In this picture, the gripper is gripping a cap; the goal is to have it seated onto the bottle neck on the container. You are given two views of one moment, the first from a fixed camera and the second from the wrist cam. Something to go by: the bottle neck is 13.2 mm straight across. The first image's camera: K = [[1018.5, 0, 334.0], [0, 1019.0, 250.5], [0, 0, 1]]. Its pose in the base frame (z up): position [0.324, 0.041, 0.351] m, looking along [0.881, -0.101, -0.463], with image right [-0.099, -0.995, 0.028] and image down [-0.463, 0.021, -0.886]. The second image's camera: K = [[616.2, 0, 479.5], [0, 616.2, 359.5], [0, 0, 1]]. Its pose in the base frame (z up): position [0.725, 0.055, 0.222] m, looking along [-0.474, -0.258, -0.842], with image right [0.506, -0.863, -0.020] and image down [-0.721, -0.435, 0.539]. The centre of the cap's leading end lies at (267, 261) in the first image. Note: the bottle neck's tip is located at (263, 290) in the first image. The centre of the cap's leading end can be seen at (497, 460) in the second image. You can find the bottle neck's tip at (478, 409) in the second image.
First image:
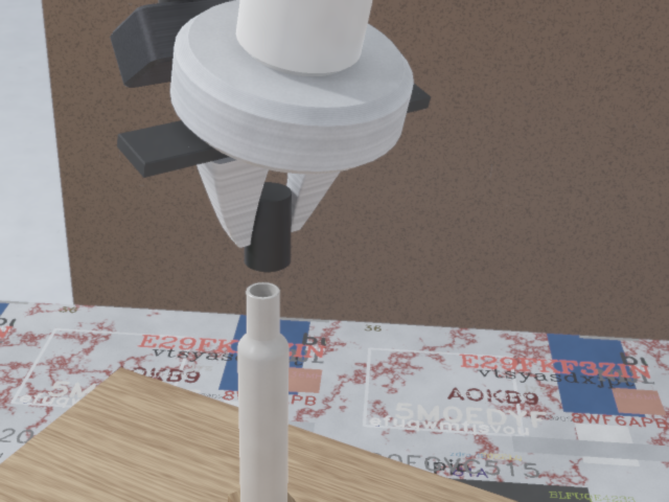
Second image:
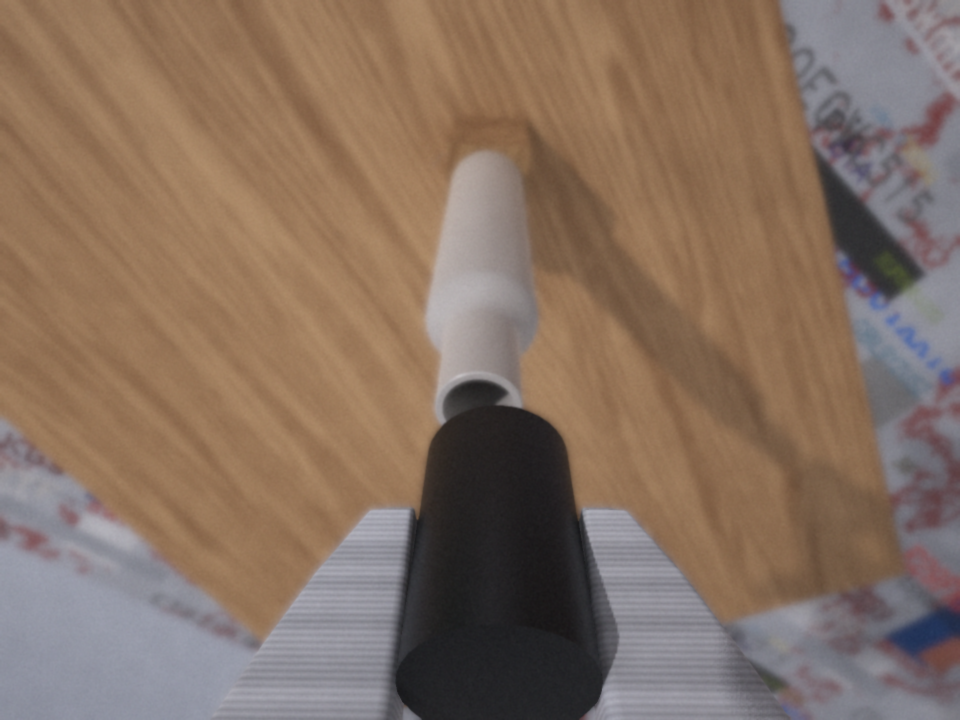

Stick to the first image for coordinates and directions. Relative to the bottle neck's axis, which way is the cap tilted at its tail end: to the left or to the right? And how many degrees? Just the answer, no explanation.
0.0°

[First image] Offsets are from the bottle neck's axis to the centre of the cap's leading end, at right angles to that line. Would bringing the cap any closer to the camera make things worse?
No

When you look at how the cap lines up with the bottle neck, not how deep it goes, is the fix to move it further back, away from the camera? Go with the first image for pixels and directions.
No
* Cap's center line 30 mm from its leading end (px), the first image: (267, 192)
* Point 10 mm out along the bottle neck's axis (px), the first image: (262, 268)
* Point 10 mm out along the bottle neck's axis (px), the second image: (477, 454)
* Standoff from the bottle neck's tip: 12.0 mm
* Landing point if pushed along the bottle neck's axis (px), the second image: (497, 405)
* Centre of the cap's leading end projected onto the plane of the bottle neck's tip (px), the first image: (267, 287)

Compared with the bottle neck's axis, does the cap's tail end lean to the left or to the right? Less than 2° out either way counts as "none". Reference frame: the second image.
none
